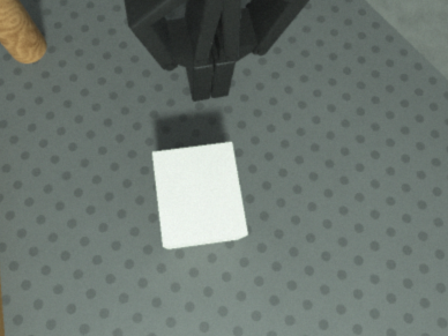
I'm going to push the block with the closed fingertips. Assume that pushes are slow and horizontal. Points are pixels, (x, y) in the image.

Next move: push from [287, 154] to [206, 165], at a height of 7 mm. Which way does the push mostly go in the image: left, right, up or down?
left

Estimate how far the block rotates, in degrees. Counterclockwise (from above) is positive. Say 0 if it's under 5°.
33
